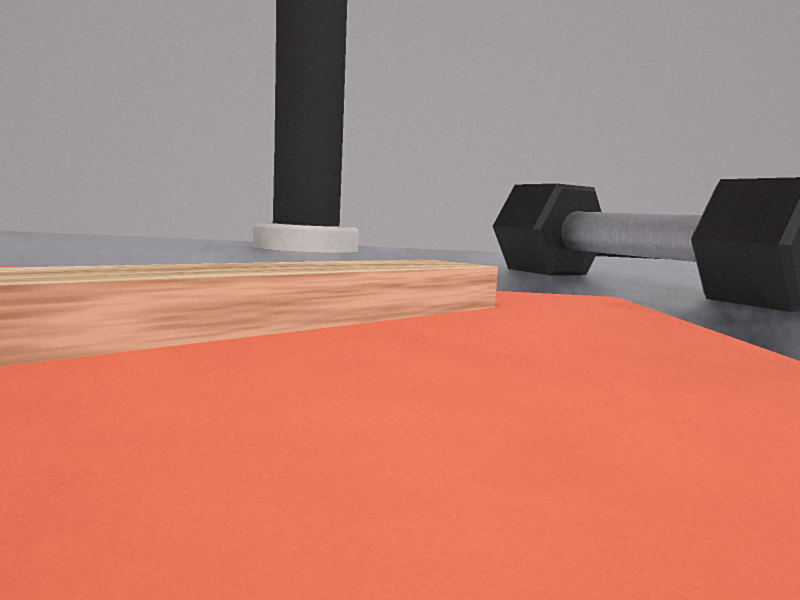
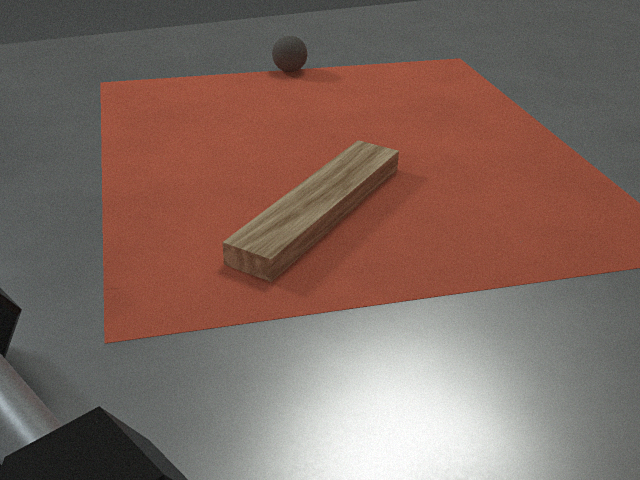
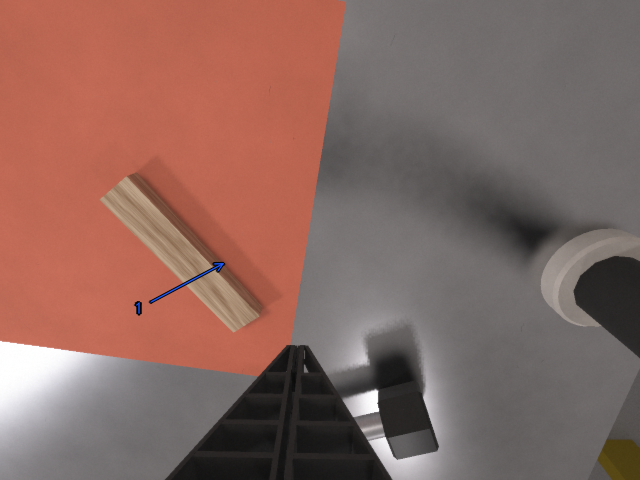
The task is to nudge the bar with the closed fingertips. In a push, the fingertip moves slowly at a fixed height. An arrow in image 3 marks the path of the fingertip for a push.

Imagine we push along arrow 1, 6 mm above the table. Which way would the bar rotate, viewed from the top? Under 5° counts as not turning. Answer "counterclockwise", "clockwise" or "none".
counterclockwise
